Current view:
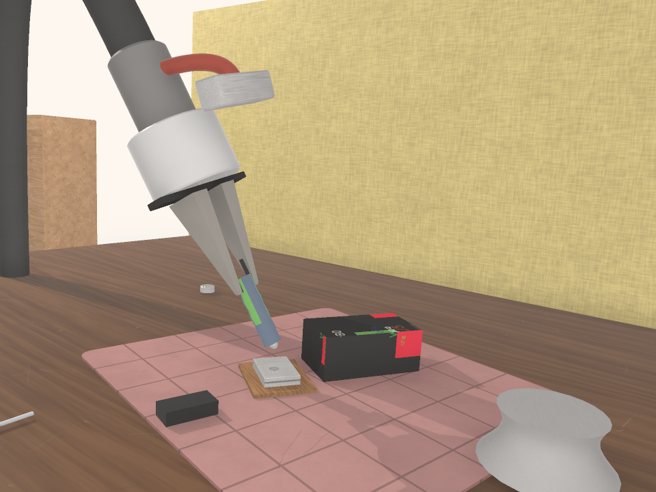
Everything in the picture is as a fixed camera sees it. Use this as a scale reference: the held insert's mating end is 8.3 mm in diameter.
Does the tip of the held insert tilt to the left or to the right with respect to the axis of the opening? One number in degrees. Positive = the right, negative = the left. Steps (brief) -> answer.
Tip at [275, 348]
50 mm back along its center line: [252, 299]
If it were straight, that would be at [277, 296]
The difference has a component of 25.2 px to the left
At about 1.09 px/mm, that's 25.2 / 1.09 = 23.1 mm
Its top leans asin(23.1 / 50) = 28° that way, so its tip points to the right
=> +28
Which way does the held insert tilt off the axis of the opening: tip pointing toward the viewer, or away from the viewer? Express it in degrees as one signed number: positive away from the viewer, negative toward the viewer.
-7
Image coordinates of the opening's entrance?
[274, 368]
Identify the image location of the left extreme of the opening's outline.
[269, 368]
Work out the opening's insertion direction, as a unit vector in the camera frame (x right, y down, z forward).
[-0.06, 0.98, 0.16]
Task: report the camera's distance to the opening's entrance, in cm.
52.4 cm
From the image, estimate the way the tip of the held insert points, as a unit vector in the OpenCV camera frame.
[0.41, 0.91, 0.08]
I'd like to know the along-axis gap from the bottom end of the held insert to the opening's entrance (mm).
20.3 mm
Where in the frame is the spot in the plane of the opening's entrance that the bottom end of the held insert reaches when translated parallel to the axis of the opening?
[274, 368]
